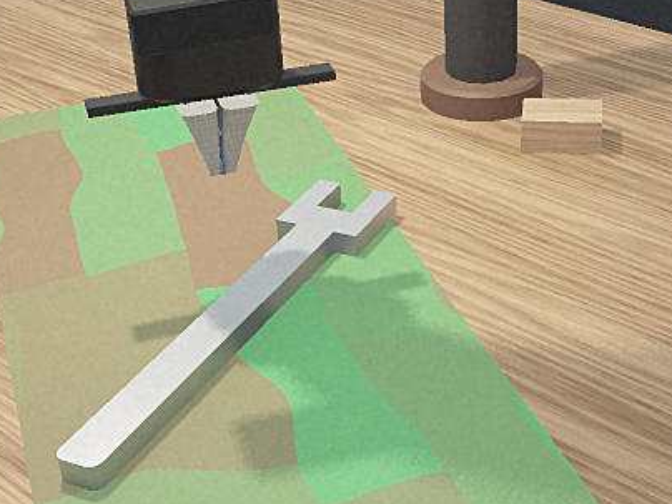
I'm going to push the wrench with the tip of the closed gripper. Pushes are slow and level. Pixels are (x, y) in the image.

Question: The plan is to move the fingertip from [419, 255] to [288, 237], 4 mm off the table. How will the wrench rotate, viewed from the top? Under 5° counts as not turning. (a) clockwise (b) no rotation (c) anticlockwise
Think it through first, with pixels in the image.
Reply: In the image, it goes mostly left.
The center of mass is at [250, 302]. Projected to the push's height, it's at [251, 306].
The push's line passes above the center of mass.
Pushing left, above the center of mass, turns it counterclockwise.
Answer: c
